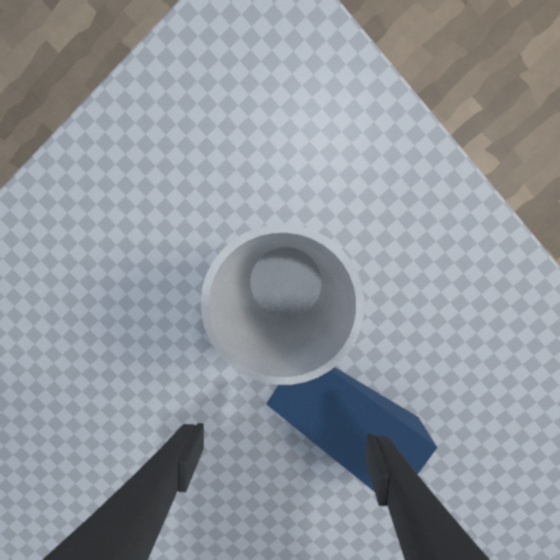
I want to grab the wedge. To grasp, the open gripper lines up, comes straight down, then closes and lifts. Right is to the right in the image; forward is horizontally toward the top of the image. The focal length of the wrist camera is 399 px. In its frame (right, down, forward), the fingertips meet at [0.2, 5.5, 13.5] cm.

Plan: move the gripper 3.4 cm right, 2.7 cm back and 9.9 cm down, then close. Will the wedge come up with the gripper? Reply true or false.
false

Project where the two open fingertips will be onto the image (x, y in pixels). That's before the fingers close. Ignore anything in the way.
[300, 390] and [393, 396]

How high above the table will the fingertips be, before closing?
1.7 cm
